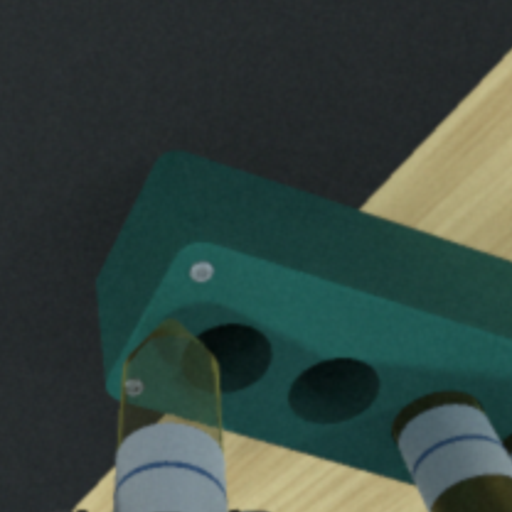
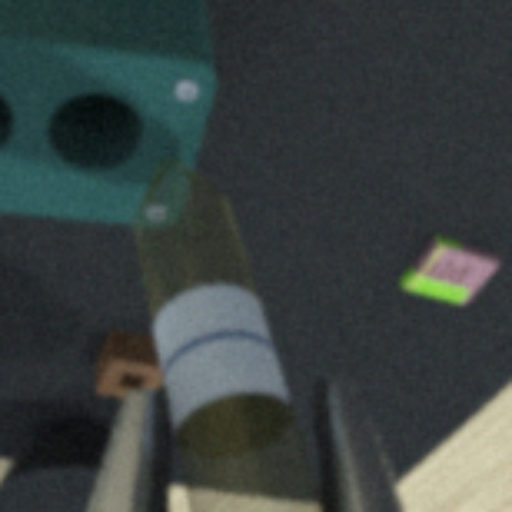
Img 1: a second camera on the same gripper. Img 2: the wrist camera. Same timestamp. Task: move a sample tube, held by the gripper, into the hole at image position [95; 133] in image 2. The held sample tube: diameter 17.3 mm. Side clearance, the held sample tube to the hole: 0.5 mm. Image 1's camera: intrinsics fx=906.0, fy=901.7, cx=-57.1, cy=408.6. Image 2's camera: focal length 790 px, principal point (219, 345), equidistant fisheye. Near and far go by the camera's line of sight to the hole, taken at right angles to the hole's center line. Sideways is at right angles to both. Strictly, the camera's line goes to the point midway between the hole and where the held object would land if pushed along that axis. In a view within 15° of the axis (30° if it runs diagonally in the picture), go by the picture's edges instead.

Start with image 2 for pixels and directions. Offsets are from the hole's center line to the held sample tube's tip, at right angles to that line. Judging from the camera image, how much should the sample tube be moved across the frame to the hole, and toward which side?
14 mm toward the left
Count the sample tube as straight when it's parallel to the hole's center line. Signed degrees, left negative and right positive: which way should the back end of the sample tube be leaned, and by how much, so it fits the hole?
-7°
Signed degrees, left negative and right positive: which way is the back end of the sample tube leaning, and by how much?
+7°
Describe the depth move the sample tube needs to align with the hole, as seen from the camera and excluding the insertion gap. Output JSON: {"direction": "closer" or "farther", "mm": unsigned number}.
{"direction": "closer", "mm": 7}
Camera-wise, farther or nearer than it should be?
Farther
